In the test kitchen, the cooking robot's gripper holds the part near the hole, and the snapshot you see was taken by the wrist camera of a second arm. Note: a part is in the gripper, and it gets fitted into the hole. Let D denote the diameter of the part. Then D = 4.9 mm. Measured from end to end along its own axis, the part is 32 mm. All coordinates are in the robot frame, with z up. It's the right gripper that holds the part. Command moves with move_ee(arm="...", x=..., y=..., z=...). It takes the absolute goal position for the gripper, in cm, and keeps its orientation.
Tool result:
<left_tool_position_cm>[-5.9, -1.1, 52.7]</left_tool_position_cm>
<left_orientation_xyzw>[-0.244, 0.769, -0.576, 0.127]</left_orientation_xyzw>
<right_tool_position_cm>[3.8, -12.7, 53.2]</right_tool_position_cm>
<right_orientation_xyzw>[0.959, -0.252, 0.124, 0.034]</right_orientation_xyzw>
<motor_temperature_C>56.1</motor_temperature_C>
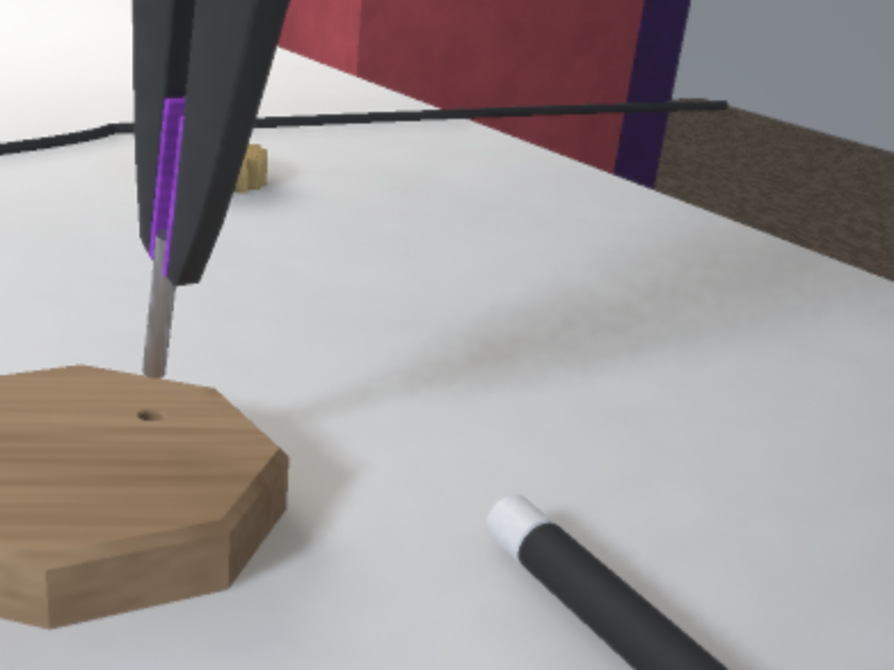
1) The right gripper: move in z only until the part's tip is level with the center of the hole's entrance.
move_ee(arm="right", x=3.8, y=-12.7, z=52.2)
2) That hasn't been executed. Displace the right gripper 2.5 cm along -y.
move_ee(arm="right", x=3.8, y=-15.2, z=53.2)
